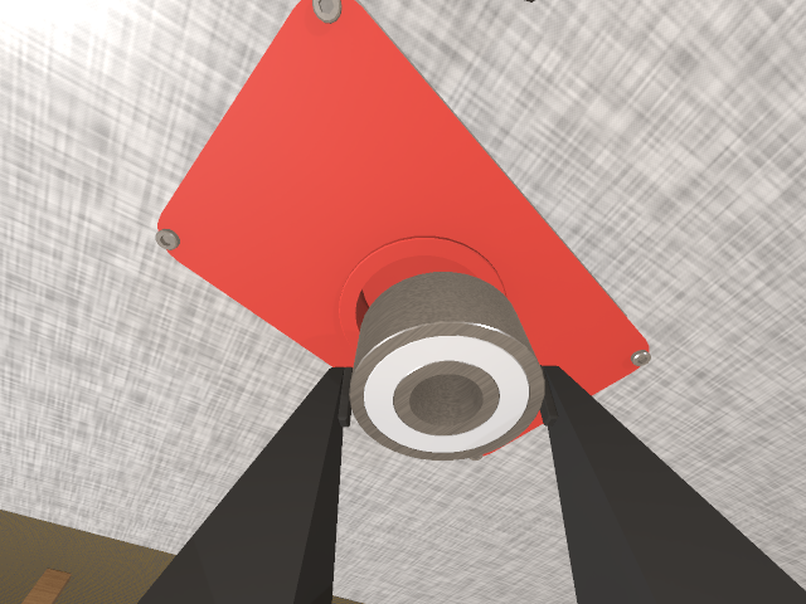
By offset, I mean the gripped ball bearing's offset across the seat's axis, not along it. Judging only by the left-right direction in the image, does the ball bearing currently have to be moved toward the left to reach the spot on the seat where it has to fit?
Yes
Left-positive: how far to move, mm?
4 mm
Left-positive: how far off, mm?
-4 mm
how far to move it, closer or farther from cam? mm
farther, 5 mm
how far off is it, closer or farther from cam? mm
closer, 5 mm
